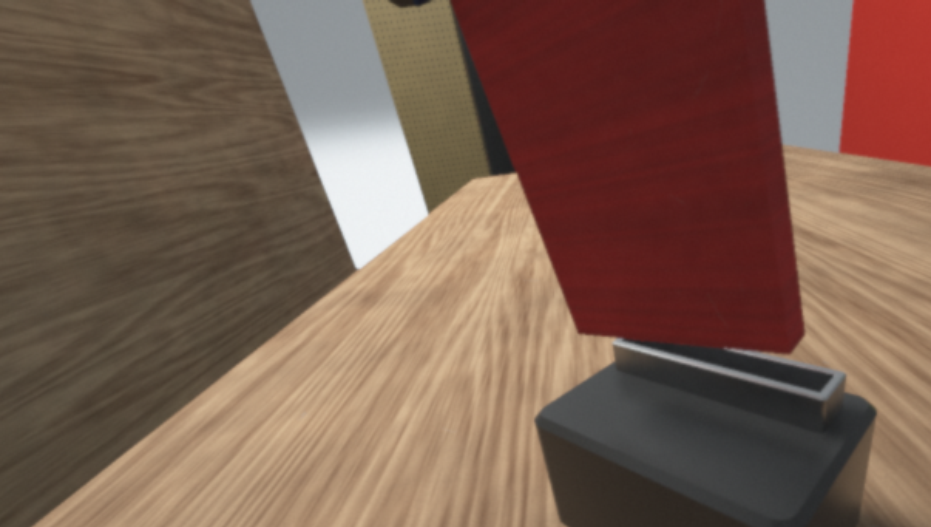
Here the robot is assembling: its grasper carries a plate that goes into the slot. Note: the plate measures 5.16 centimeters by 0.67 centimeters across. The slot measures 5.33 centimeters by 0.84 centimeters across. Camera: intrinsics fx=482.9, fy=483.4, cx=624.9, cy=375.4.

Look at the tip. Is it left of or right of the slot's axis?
Left

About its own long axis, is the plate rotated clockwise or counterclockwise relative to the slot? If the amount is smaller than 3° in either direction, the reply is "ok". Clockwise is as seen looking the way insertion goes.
ok

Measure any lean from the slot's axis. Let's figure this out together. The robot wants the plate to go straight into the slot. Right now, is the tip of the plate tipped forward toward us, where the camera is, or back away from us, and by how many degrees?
Back away from us, 2 degrees.

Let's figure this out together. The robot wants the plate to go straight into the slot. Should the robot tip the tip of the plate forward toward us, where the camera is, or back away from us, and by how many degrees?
Forward toward us, 2 degrees.

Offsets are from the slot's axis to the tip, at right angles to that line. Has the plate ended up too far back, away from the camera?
No

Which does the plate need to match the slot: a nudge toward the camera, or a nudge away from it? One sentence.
It needs a nudge away from the camera.

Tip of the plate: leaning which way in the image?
Right

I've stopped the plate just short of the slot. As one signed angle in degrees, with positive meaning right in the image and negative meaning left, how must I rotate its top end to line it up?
10°

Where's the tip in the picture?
[674, 335]

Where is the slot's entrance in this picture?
[715, 355]

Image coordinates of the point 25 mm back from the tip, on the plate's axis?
[642, 214]

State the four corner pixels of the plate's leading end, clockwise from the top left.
[578, 334], [596, 321], [805, 335], [790, 355]

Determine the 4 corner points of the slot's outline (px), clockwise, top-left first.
[620, 340], [640, 328], [834, 373], [819, 392]

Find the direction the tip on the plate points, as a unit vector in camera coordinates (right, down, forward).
[0.29, 0.83, 0.49]

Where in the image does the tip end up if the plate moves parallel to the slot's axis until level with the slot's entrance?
[678, 387]

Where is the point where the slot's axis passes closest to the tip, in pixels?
[714, 305]
